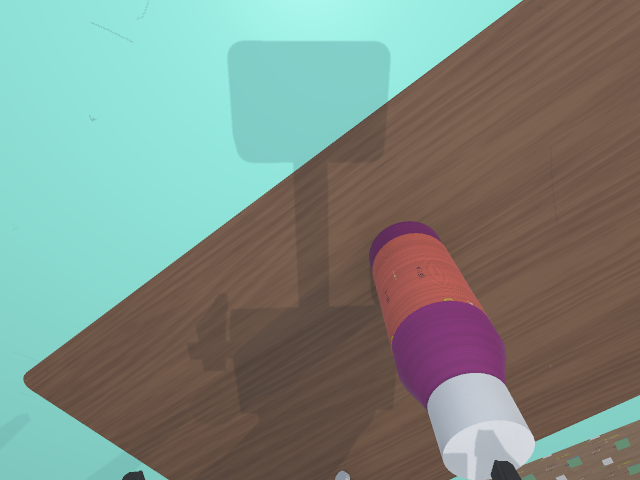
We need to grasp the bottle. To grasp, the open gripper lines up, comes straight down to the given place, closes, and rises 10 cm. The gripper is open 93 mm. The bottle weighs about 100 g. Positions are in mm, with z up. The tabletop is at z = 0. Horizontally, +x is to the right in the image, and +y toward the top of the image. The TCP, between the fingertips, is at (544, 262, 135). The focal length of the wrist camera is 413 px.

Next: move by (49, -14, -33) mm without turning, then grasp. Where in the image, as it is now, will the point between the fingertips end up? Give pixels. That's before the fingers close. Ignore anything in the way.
(454, 405)

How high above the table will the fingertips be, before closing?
102 mm

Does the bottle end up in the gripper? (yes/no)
yes
